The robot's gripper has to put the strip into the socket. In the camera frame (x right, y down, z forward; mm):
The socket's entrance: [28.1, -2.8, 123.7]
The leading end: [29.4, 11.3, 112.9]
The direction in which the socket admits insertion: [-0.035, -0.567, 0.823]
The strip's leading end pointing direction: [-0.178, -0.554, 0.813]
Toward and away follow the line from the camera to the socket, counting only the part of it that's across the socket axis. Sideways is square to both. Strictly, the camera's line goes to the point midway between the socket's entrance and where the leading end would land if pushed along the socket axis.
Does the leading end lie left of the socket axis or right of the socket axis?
left
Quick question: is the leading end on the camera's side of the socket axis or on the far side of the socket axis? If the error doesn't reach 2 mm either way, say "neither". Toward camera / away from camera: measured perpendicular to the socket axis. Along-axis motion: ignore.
far side
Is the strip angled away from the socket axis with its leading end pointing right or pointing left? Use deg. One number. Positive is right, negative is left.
-8
